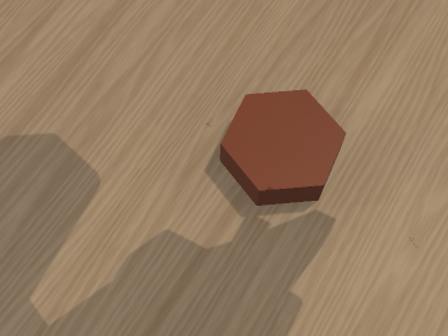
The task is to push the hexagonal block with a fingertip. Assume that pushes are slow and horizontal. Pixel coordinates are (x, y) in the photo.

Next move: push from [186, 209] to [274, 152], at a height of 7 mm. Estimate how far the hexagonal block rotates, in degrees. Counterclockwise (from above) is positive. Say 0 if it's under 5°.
0
